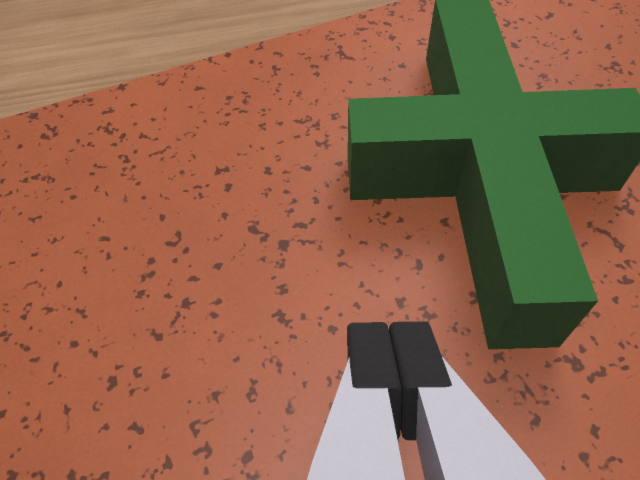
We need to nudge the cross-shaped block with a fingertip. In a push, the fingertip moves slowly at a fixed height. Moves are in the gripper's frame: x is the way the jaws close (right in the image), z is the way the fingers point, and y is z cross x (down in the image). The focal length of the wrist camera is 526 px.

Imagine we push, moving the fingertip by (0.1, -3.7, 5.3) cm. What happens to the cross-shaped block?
It slides, and turns clockwise by about 25° (seen from above).
